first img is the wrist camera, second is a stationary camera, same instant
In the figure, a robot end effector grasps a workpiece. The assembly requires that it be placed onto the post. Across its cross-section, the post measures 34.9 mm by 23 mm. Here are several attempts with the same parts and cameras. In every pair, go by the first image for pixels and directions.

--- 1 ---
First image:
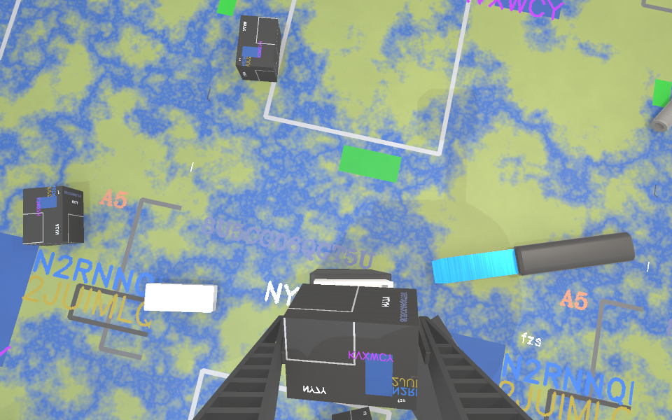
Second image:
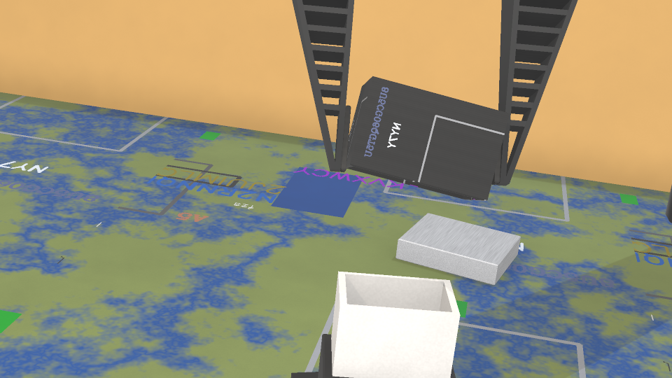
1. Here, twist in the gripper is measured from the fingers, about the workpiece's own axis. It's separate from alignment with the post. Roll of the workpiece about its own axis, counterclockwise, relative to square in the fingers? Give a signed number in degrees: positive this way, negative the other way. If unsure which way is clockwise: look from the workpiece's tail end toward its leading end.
2
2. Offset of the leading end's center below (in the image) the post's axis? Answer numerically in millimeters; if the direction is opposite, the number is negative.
0.8
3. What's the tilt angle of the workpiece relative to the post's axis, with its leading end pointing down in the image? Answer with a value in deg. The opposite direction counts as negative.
-20
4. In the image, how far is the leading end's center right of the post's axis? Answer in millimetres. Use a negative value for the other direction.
0.0
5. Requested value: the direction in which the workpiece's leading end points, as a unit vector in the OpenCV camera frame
[0.17, -0.24, 0.96]

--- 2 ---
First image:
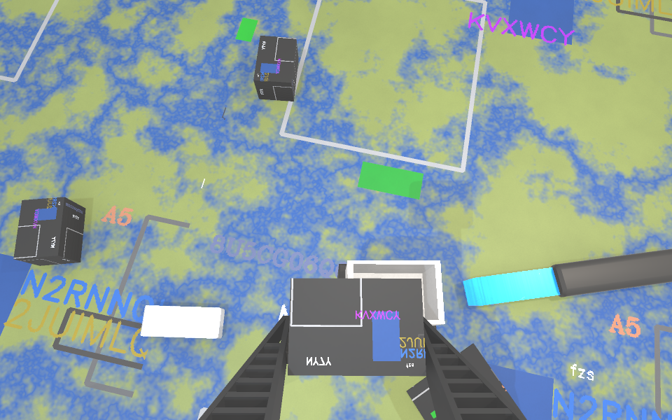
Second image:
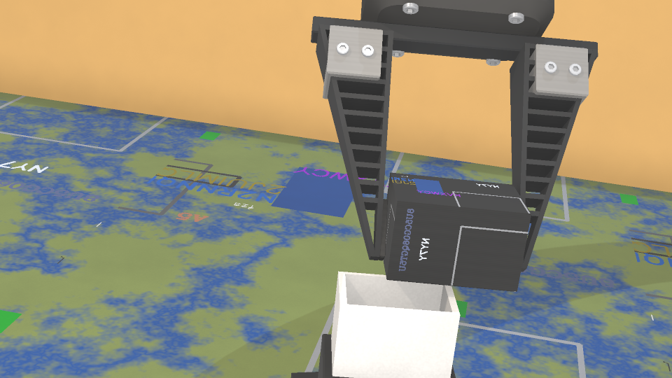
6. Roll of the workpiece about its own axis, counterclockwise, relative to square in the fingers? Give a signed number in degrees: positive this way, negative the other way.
0
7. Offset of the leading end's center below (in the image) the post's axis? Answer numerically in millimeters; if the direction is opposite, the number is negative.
12.0
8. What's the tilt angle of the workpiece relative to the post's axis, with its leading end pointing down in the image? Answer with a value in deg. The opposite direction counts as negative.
-2
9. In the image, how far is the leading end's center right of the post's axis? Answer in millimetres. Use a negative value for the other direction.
-15.9
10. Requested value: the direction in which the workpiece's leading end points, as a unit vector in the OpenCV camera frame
[0.01, 0.26, 0.97]

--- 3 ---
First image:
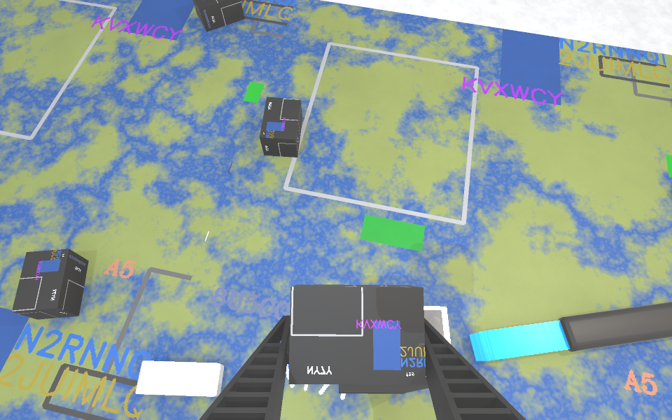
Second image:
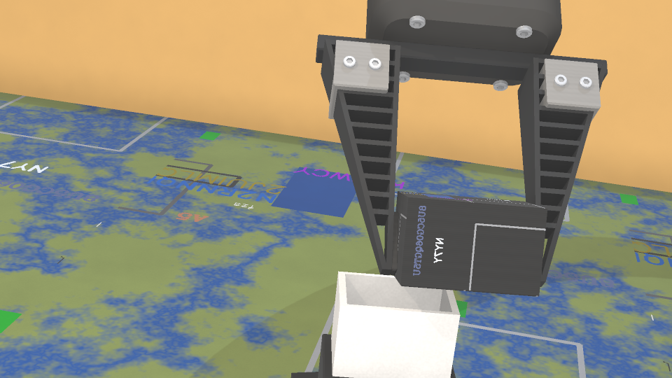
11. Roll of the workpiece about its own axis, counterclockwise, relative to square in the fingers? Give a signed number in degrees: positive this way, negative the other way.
0
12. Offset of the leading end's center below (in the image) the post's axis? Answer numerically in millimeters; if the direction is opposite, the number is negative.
-3.7
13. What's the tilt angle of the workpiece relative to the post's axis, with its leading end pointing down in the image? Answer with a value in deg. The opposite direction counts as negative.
-17
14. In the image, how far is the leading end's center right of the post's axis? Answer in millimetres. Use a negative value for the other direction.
-18.1
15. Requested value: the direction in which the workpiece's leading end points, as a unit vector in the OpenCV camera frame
[-0.01, 0.15, 0.99]

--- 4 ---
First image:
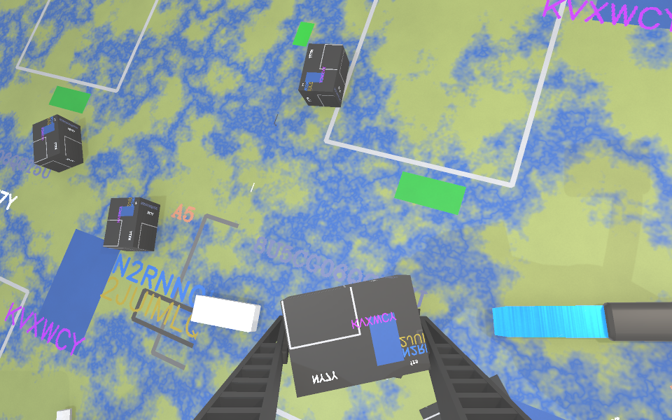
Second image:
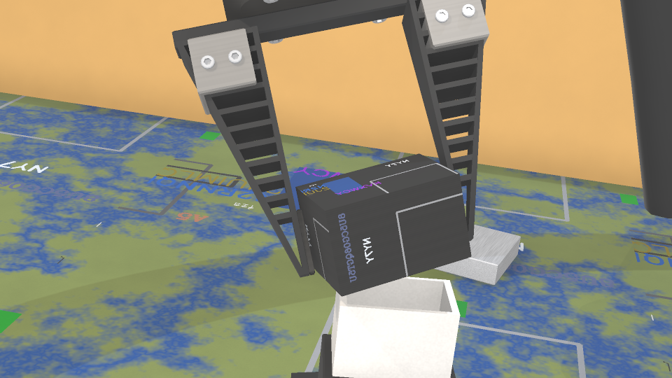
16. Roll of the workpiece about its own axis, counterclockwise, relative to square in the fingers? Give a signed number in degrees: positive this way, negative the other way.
11
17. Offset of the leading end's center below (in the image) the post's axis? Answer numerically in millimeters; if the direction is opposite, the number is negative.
-5.9
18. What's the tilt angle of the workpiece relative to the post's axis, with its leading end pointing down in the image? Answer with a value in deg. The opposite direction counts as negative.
-5
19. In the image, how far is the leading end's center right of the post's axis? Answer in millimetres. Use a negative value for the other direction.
5.1
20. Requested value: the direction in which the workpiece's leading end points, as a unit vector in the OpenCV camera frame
[-0.01, 0.15, 0.99]
